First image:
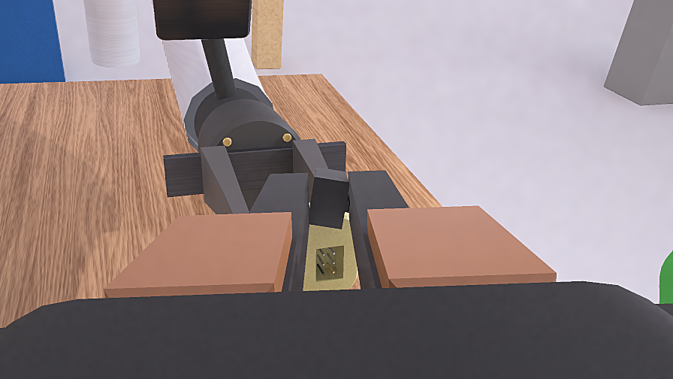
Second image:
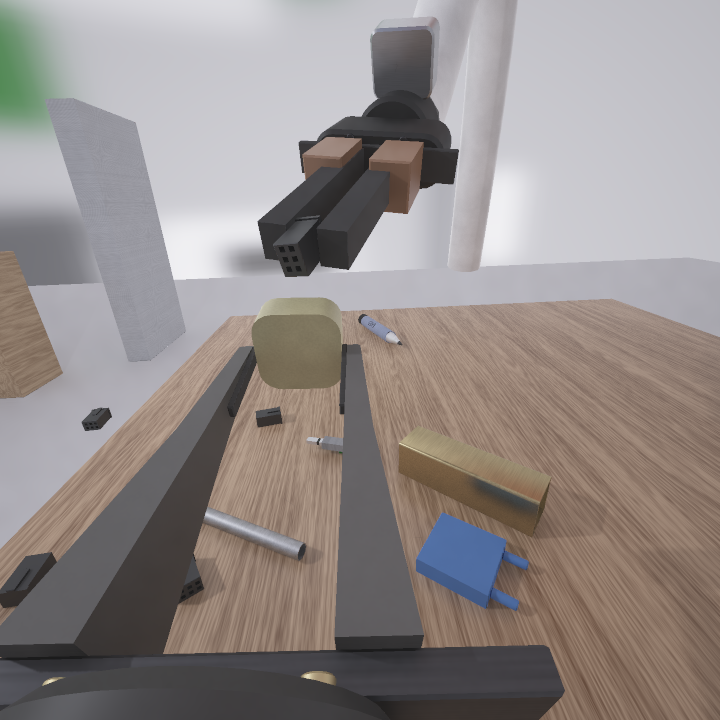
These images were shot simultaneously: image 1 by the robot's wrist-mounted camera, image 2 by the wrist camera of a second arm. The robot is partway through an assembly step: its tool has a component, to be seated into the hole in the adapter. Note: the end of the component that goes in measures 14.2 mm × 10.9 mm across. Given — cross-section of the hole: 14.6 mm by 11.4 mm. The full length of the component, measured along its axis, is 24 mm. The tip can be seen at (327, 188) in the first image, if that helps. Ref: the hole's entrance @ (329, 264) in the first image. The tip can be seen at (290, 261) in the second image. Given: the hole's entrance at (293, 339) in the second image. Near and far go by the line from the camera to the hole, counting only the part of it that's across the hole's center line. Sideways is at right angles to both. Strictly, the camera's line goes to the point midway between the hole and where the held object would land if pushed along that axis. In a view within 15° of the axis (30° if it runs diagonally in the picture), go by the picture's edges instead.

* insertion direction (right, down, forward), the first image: [-0.32, -0.35, 0.88]
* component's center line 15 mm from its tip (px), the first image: (328, 197)
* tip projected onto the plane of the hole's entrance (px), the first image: (324, 184)
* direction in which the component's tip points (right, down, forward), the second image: [-0.28, 0.67, -0.69]
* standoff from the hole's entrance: 4 mm

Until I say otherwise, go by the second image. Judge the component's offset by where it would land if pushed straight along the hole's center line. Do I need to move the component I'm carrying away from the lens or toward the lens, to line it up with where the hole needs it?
I need to move it away from the lens.

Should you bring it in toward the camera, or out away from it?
Out away from it
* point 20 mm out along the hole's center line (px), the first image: (347, 289)

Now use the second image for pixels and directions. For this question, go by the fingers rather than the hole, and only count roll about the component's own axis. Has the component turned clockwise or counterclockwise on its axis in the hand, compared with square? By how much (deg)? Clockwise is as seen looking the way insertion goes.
11° clockwise
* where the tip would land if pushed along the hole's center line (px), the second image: (289, 264)
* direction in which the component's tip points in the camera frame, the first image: [-0.02, -0.20, 0.98]
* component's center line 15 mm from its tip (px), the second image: (305, 243)
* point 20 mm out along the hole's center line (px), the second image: (299, 317)
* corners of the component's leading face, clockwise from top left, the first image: (316, 166), (346, 171), (339, 209), (310, 204)

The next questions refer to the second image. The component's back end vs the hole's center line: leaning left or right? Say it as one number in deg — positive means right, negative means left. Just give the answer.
12

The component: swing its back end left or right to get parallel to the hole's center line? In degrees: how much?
12° left

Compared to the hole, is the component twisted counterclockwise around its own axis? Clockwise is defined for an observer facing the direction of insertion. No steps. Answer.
no

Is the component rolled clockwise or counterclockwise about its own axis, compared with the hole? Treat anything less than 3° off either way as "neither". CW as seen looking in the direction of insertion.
clockwise

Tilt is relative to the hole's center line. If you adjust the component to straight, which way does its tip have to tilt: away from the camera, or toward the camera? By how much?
Toward the camera, 16 degrees

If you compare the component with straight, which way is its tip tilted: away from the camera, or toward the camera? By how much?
Away from the camera, 16 degrees
